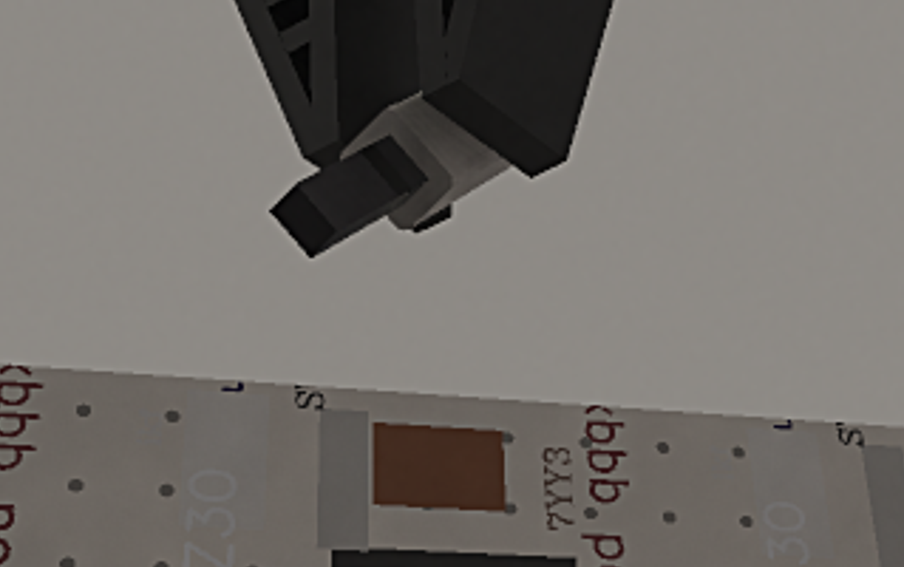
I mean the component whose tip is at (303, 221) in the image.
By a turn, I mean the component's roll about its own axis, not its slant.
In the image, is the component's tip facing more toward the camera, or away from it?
Toward
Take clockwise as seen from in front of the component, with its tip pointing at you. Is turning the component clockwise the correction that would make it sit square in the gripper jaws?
Yes
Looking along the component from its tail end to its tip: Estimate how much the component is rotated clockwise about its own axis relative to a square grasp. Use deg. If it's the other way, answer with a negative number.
+16
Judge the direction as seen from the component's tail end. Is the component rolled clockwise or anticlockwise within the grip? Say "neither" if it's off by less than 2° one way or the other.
Clockwise
